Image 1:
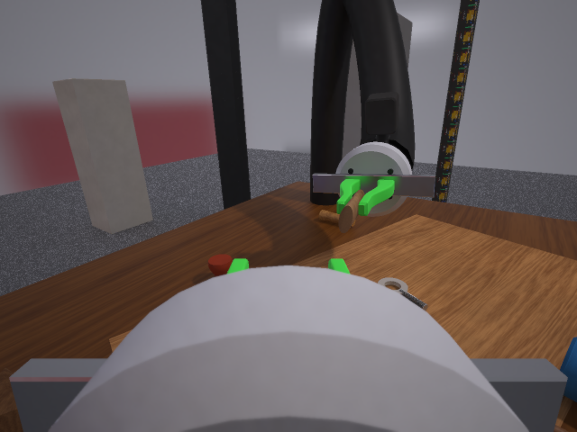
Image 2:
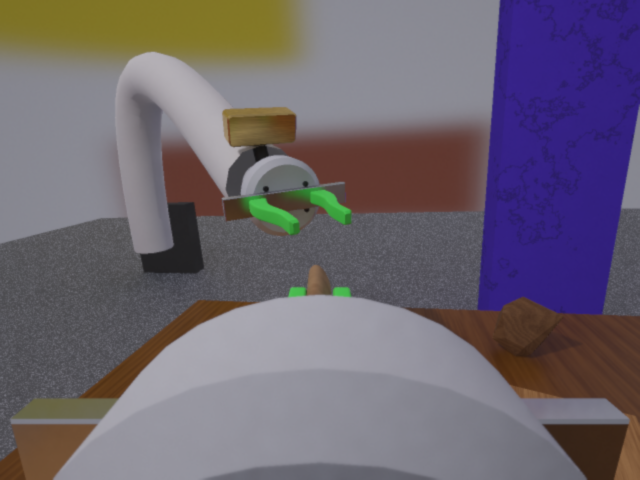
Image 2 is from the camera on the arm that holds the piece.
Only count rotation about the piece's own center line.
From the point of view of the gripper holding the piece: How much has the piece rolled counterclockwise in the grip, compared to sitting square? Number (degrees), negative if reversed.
12
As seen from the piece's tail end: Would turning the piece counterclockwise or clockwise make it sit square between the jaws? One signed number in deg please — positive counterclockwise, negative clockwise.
-12
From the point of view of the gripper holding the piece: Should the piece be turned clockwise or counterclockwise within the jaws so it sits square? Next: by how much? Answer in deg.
Clockwise, 12 deg
